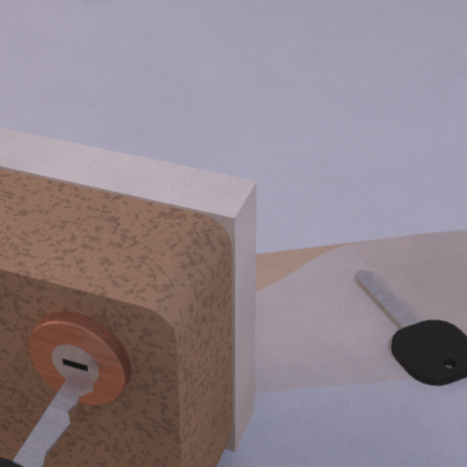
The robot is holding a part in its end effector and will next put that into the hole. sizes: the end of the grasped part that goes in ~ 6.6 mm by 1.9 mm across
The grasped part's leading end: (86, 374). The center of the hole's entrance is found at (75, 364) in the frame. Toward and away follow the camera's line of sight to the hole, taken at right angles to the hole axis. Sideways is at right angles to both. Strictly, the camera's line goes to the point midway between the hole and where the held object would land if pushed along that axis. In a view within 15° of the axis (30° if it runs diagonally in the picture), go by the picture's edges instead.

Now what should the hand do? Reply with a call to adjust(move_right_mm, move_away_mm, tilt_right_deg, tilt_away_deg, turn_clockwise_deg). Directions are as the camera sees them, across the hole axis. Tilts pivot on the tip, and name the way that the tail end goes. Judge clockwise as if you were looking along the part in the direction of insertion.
adjust(-3.6, 2.1, 0, 0, -11)
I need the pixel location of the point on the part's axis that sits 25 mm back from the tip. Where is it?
(37, 451)
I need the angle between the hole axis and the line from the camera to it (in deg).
52°
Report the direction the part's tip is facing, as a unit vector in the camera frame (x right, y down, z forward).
[0.42, -0.47, 0.78]
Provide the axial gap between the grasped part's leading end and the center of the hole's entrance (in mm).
2.1 mm
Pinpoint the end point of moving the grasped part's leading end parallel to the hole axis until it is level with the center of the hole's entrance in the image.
(90, 368)
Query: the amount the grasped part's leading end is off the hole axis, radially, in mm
4.2 mm
